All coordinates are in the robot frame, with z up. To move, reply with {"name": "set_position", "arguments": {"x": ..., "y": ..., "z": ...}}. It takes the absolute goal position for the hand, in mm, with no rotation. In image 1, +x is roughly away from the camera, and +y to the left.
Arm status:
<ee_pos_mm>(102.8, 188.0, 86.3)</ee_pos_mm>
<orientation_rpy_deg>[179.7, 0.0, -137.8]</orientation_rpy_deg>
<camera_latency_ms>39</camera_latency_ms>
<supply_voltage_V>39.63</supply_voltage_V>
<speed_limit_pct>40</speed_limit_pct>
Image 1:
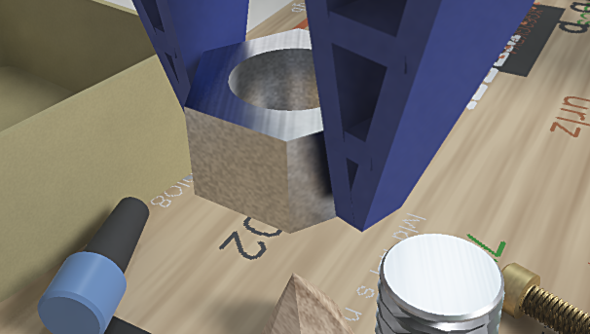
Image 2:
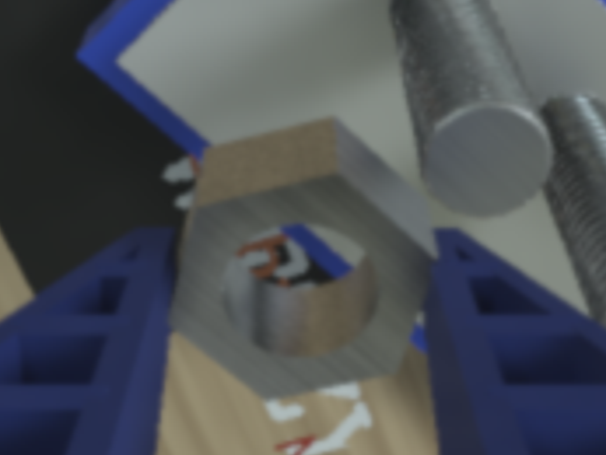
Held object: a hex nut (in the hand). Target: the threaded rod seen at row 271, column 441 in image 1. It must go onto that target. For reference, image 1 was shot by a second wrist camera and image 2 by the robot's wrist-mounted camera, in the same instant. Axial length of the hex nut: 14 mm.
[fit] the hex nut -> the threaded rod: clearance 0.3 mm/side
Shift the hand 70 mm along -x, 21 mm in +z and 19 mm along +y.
{"name": "set_position", "arguments": {"x": 32.8, "y": 207.0, "z": 107.3}}
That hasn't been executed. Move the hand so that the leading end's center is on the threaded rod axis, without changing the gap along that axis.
{"name": "set_position", "arguments": {"x": 89.5, "y": 169.7, "z": 86.3}}
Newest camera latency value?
39 ms
